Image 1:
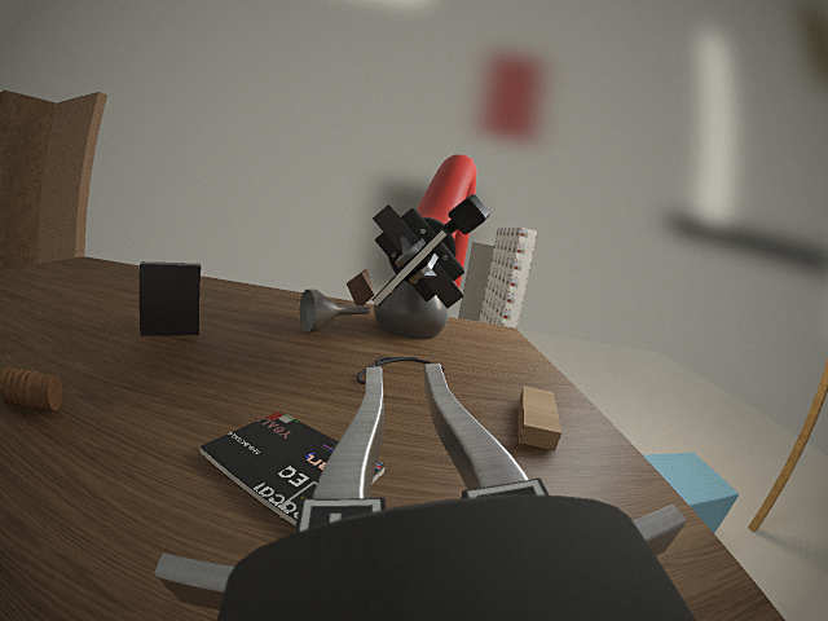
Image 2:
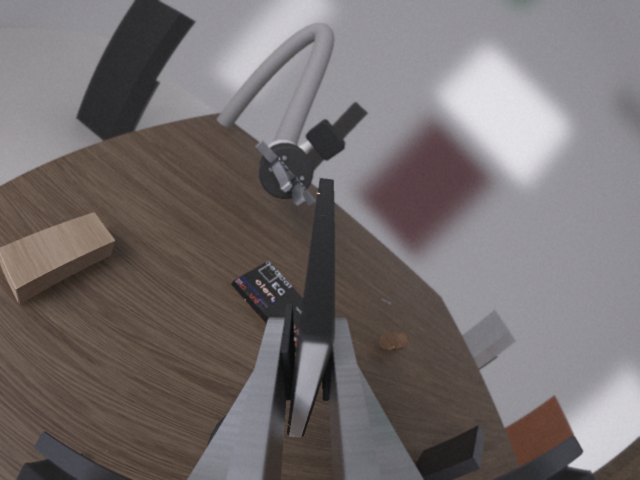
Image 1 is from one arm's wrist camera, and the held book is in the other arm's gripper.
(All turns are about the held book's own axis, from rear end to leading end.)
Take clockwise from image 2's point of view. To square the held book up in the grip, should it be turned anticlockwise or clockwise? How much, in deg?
6 degrees anticlockwise

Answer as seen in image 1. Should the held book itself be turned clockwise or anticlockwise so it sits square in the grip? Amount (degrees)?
6 degrees clockwise

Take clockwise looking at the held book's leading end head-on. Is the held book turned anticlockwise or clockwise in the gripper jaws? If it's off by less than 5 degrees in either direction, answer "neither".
anticlockwise

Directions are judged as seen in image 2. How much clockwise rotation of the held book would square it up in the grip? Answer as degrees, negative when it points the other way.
-6
